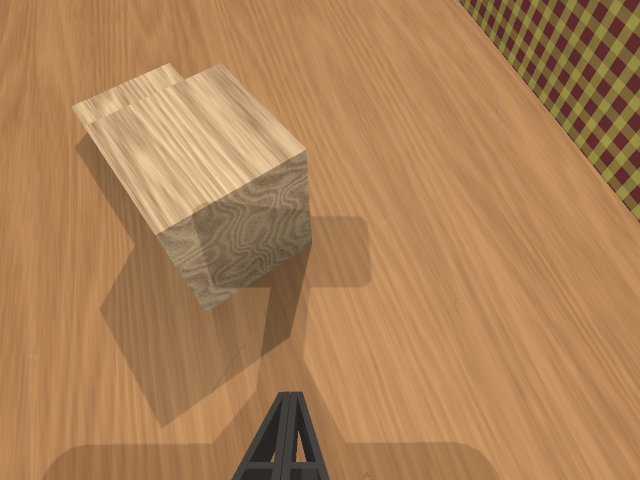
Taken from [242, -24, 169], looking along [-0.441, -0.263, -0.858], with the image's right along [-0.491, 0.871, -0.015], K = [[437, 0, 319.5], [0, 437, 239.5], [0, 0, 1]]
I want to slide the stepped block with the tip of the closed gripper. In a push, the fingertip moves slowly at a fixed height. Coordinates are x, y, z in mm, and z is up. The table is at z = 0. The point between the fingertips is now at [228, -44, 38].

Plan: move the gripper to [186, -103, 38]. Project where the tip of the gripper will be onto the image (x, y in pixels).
[212, 217]

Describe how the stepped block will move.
It slides along with almost no turn.

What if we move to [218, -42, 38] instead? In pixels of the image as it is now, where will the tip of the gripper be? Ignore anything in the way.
[314, 381]

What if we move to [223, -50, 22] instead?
[286, 396]
